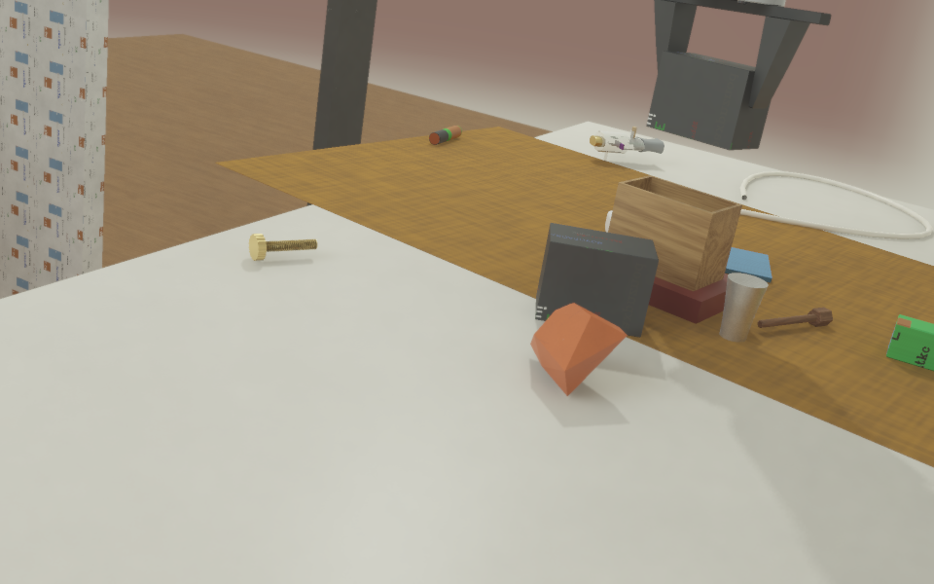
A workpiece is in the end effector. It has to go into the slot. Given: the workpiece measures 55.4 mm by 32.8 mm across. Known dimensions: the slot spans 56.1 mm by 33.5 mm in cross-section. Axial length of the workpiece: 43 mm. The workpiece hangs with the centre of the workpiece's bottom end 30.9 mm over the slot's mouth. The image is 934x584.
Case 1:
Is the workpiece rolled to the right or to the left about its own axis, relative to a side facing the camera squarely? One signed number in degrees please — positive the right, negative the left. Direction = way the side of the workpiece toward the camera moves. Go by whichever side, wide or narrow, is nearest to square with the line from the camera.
-29

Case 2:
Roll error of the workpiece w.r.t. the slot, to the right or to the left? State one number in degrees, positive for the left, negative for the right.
5

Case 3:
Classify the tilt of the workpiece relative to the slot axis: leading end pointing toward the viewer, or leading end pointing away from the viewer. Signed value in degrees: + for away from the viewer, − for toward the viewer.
-3

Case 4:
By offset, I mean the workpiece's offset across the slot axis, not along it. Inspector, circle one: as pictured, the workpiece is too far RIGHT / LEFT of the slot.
Right

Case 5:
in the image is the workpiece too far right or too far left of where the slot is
too far right

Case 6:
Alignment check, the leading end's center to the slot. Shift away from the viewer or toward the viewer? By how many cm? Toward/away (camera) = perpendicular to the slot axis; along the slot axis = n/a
Hard to tell from this view: probably between 1.90 cm toward and 0.90 cm toward. A closer look or another angle would help.

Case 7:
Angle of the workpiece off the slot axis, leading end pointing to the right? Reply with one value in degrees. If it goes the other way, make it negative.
0
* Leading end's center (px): x=701, y=137
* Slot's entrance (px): x=680, y=193
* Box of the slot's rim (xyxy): [623, 176, 737, 212]
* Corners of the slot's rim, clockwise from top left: x=623, y=182, x=652, y=176, x=737, y=204, x=711, y=212
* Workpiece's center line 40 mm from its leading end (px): x=718, y=67
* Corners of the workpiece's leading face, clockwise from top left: x=646, y=126, x=676, y=125, x=758, y=148, x=729, y=150
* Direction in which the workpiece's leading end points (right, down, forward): [-0.16, 0.93, 0.32]
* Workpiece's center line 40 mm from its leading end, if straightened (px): x=718, y=67
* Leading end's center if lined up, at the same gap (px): x=692, y=140
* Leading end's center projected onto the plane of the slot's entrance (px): x=689, y=189
